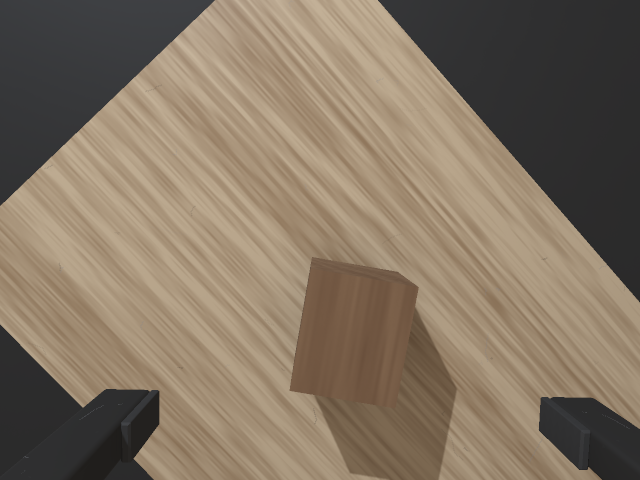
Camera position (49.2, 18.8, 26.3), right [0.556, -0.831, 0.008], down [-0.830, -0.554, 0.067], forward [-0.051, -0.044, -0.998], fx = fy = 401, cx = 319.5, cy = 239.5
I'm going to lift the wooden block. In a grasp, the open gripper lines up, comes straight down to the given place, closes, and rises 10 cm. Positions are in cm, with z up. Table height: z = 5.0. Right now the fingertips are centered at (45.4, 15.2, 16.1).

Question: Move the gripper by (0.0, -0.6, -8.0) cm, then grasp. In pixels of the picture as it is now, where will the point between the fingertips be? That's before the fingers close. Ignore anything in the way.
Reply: (345, 332)

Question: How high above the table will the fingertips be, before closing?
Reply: 3.1 cm

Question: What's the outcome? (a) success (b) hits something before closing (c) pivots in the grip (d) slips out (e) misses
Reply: a

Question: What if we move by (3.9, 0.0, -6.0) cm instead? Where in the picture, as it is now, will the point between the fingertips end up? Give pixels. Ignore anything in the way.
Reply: (390, 261)

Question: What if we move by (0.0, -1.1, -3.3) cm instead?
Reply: (368, 380)
